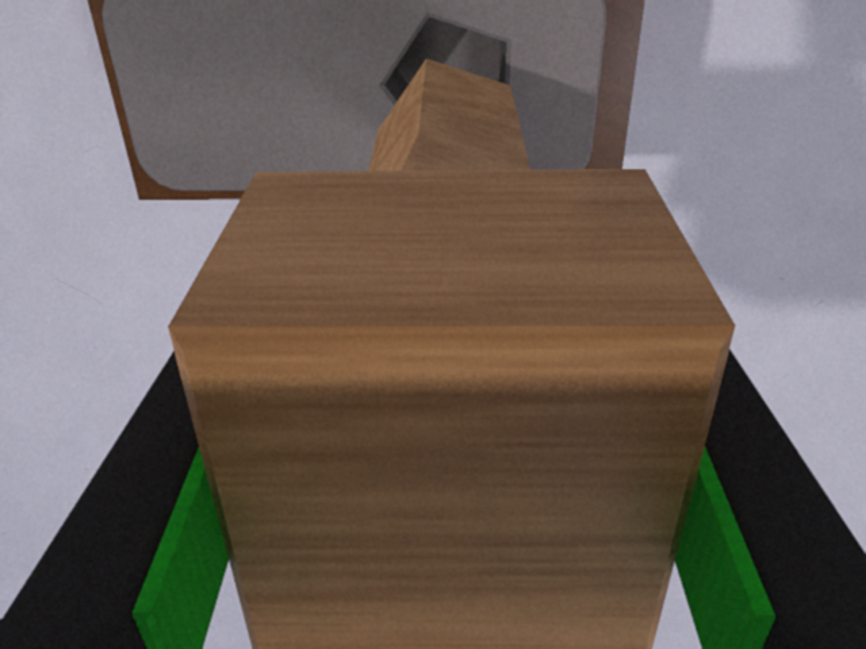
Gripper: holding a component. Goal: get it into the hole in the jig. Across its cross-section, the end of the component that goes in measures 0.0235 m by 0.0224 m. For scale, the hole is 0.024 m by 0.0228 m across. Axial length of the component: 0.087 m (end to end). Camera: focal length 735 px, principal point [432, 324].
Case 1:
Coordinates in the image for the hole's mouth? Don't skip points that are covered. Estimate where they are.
[450, 85]

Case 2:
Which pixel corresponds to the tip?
[450, 129]

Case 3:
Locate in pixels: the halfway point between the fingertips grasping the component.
[449, 391]

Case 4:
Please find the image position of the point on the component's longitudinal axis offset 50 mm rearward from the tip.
[450, 275]

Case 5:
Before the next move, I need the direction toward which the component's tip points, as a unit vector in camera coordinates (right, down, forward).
[0.02, -0.56, 0.83]

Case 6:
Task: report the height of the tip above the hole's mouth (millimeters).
16 mm

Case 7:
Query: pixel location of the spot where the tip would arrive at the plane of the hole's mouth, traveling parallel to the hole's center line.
[449, 100]

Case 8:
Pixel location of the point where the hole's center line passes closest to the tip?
[451, 112]

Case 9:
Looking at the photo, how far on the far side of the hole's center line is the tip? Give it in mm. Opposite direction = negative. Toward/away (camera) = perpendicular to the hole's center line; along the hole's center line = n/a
3

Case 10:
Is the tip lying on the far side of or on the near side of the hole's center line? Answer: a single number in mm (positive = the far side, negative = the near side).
3
